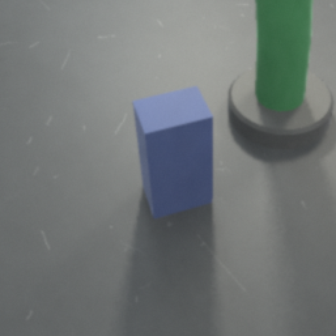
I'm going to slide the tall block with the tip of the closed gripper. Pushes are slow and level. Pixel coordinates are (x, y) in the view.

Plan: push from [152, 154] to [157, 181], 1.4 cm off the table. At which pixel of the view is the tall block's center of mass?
[174, 154]

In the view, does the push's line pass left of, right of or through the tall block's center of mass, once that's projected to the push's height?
Left of it

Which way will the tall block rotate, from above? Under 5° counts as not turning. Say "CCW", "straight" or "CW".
CCW
